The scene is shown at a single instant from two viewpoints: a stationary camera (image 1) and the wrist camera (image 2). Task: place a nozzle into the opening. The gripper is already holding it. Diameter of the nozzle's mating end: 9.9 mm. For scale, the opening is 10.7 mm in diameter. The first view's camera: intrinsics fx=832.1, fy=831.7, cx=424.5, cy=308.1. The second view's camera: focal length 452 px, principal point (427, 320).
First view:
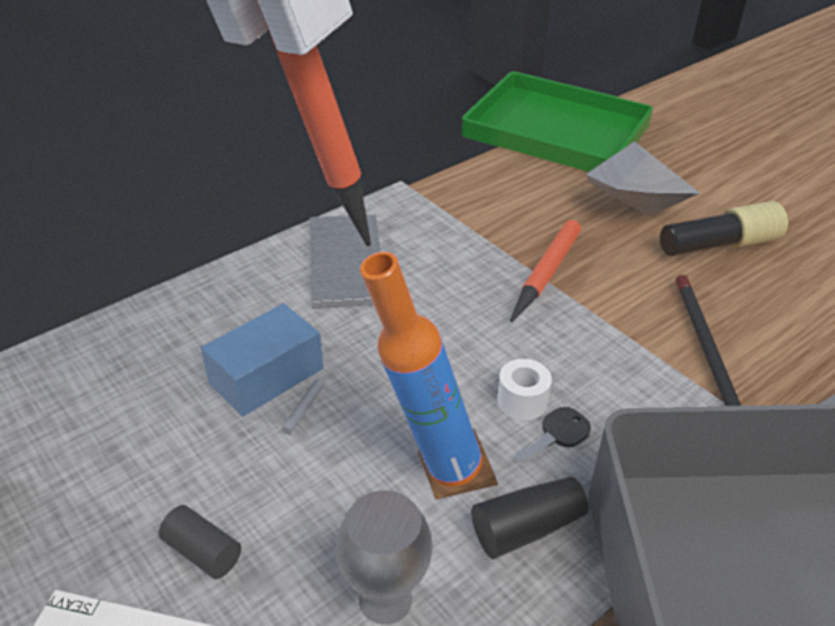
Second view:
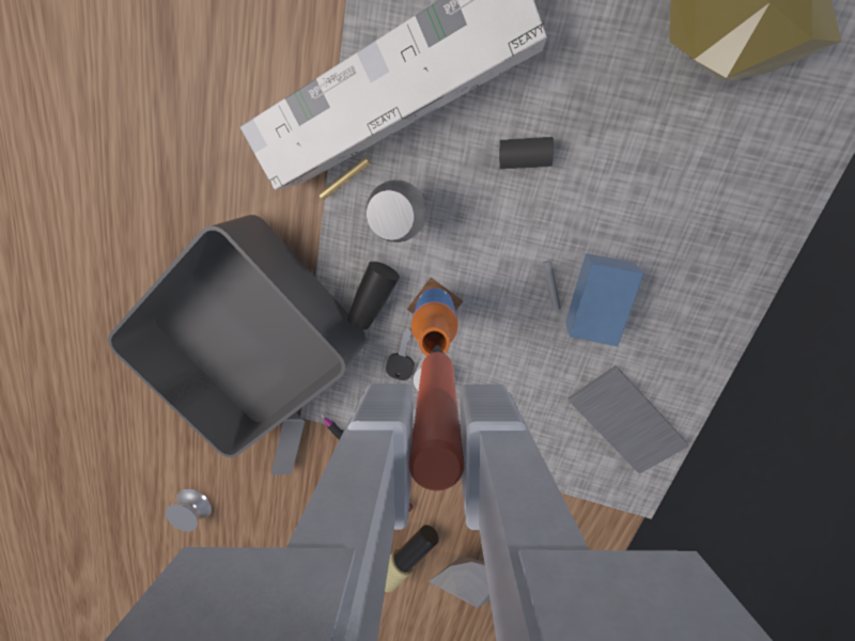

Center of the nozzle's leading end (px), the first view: (368, 244)
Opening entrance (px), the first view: (378, 264)
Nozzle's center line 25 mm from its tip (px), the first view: (347, 187)
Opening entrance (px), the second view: (434, 342)
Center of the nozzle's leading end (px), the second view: (437, 347)
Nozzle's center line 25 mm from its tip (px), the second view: (437, 364)
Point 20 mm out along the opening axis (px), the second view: (434, 353)
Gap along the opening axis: 9 mm
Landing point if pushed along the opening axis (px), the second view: (437, 343)
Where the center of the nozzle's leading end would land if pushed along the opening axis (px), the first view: (376, 263)
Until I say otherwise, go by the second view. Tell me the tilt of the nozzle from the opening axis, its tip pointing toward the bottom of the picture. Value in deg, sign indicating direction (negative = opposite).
-1
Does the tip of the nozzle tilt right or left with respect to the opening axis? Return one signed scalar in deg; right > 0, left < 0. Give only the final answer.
0
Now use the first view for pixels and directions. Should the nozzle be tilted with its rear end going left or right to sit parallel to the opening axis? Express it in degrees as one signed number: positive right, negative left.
-1
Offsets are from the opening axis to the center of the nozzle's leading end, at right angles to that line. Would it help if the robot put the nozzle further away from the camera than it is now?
No
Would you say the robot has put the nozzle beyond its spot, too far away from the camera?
Yes
